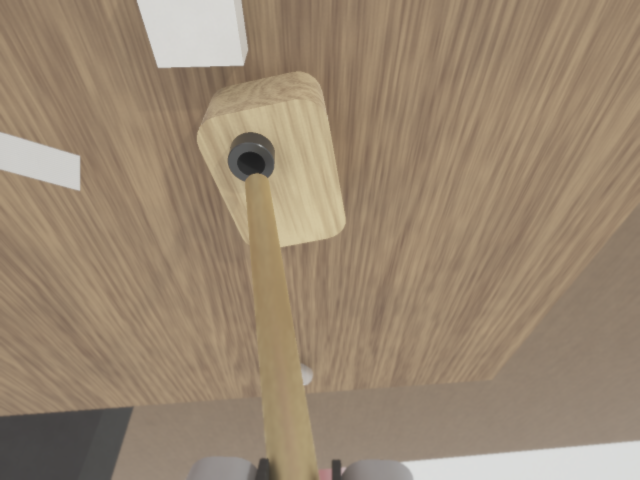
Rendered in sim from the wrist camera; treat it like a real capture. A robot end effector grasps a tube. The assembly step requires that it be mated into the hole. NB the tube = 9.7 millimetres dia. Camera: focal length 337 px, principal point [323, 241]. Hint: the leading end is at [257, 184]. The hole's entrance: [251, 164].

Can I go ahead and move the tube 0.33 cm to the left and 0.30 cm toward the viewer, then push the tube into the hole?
No. Tilt the tube's rear end 7° to the left, pivoting on its leading end. Then make that move, and guide it straight in.

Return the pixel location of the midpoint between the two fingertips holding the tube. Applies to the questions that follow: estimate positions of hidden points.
[300, 478]

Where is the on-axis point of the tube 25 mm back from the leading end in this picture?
[262, 224]

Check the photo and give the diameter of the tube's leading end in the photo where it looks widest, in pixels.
24 px

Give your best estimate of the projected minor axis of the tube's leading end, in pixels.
20 px

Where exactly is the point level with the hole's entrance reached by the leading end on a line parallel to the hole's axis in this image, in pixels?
[258, 171]

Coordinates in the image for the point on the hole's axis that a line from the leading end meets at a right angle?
[249, 176]
